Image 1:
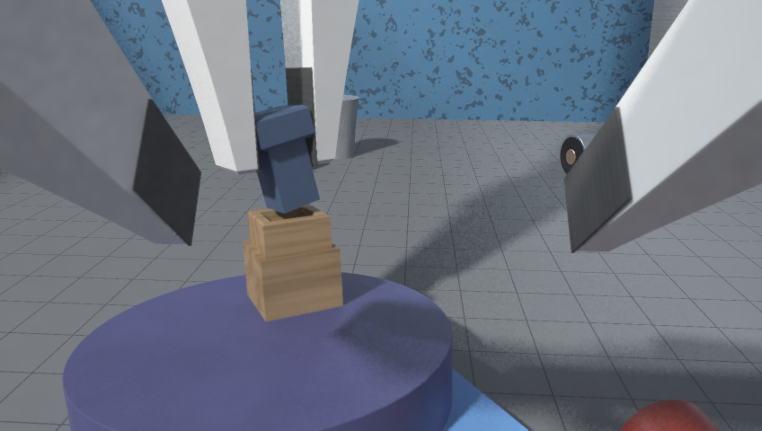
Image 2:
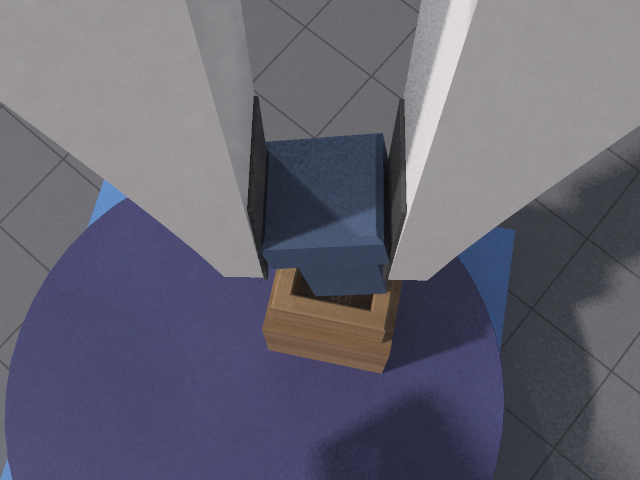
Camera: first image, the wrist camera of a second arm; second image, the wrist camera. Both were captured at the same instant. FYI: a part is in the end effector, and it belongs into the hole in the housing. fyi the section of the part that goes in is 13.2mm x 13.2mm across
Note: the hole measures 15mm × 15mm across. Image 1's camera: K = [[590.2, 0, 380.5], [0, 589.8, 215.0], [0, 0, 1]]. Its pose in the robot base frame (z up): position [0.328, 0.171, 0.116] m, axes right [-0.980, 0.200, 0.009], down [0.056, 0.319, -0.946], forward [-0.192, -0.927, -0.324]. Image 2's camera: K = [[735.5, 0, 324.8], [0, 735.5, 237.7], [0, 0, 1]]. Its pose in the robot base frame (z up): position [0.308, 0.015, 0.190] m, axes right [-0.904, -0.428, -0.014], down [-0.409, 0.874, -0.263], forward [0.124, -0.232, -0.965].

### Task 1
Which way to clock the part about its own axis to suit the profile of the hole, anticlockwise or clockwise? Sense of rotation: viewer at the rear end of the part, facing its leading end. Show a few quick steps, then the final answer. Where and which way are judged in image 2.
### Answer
Across its leading end, its midline runs from [316, 262] to [386, 259]
Matched to the hole, that would run from [317, 256] to [385, 266]
So it's rolled about 11° anticlockwise
Answer: clockwise

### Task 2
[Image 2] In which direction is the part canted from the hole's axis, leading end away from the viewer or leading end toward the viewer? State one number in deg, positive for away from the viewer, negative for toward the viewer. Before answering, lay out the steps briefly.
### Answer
Leading end at [351, 261]
30 mm back along its center line: [321, 189]
If it were straight, that would be at [358, 196]
The difference has a component of 4.6 px away from the viewer
At about 6.14 px/mm, that's 4.6 / 6.14 = 0.7 mm
Its rear end leans asin(0.7 / 30) = 1° that way, so its leading end points toward the viewer
Answer: -1

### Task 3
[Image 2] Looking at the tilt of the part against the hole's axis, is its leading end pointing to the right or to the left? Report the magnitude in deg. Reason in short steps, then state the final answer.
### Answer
Leading end at [351, 261]
30 mm back along its center line: [321, 189]
If it were straight, that would be at [358, 196]
The difference has a component of 37.8 px to the left
At about 6.71 px/mm, that's 37.8 / 6.71 = 5.6 mm
Its rear end leans asin(5.6 / 30) = 11° that way, so its leading end points to the right
Answer: 11 deg right

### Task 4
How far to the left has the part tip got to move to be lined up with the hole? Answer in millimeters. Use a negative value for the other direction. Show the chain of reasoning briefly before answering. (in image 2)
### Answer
Leading end at [351, 261], hole at [339, 264]
Gap along the axis ≈ 2.8 mm
Pushed straight in, it lands at [350, 266]
Its miss has a component of 11.2 px to the right
Scale that way ≈ 5.26 px/mm
Offset = 11.2 / 5.26 = 2.1 mm
Answer: 2.1
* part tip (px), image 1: [293, 203]
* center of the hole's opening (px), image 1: [287, 213]
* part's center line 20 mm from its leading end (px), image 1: [277, 144]
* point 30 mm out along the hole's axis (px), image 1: [280, 120]
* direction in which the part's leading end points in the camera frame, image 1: [0.20, 0.93, 0.31]
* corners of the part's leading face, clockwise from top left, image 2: [317, 230], [385, 227], [386, 293], [315, 296]
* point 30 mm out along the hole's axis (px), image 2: [344, 201]
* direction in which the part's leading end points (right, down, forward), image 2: [0.18, 0.39, 0.90]
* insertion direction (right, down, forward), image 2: [-0.01, 0.35, 0.94]
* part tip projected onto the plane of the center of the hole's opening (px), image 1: [293, 212]
